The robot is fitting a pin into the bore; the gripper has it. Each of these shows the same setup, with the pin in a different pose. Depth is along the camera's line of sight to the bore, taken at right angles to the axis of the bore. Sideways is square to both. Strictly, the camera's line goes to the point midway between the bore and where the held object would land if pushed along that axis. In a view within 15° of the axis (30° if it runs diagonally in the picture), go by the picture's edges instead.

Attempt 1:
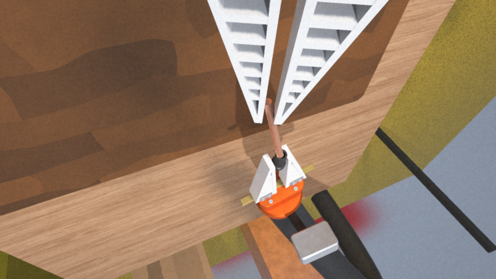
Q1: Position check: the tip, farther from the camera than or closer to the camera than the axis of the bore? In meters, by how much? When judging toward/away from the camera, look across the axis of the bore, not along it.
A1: closer, 0.0045 m

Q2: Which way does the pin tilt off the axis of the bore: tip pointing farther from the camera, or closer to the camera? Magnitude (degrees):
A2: closer, 2°

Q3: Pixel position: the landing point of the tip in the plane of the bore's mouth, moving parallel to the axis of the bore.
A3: [278, 159]

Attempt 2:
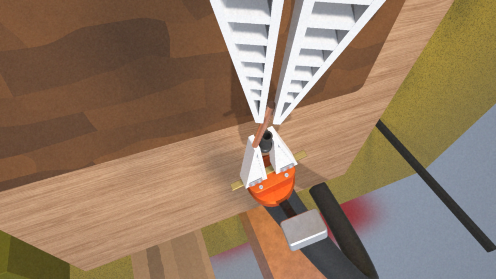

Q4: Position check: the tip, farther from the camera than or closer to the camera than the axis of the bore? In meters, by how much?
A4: closer, 0.0093 m

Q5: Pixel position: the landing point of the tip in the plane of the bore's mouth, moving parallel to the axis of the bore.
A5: [255, 145]

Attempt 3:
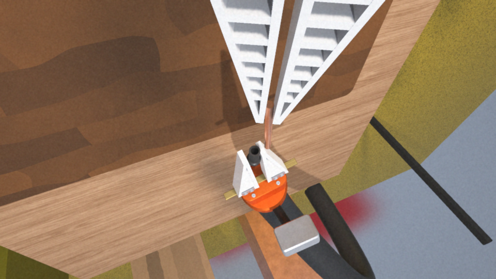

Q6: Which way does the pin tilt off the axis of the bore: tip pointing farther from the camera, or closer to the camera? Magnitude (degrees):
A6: 0°

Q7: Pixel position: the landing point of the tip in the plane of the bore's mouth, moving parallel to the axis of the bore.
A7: [266, 151]

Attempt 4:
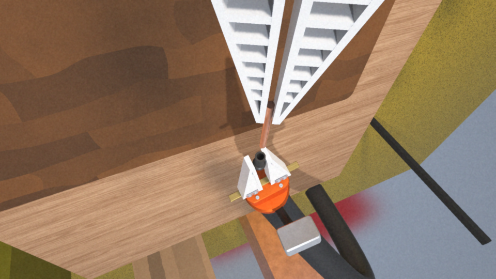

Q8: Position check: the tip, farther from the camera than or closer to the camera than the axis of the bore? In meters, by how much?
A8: 0.0000 m

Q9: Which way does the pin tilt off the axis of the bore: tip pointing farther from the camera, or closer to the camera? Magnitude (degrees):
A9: 0°

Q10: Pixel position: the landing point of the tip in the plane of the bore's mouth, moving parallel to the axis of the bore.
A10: [260, 156]

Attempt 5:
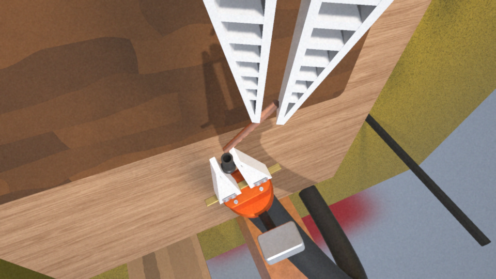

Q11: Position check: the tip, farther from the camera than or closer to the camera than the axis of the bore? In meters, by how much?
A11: farther, 0.0030 m

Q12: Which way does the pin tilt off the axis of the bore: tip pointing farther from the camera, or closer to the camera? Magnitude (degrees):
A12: closer, 2°

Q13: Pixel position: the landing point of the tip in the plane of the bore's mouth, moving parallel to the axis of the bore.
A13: [226, 154]

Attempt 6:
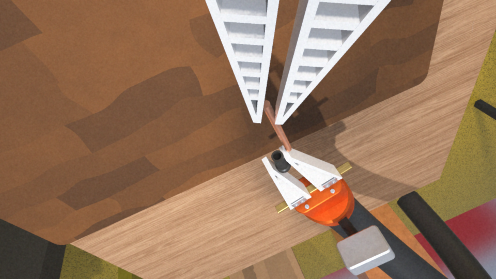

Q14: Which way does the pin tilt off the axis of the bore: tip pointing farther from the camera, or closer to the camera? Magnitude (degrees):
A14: 0°

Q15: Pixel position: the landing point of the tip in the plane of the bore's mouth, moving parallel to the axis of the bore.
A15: [289, 150]

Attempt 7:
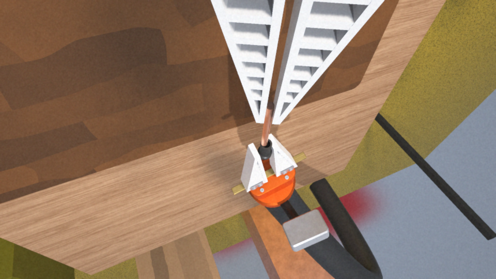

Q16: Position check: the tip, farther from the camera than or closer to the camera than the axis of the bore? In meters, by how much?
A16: closer, 0.0014 m

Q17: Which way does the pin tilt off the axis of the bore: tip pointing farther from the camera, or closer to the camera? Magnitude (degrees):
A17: farther, 2°

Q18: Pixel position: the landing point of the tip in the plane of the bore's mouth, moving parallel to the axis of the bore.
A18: [263, 145]

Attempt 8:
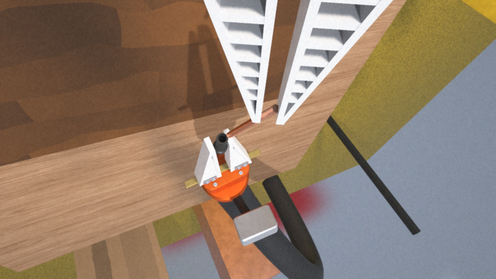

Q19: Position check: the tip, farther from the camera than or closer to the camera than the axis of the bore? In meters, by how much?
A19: farther, 0.0012 m

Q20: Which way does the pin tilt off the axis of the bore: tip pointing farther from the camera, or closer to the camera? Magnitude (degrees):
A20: farther, 1°

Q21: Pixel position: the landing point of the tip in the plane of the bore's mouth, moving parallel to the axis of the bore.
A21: [228, 138]
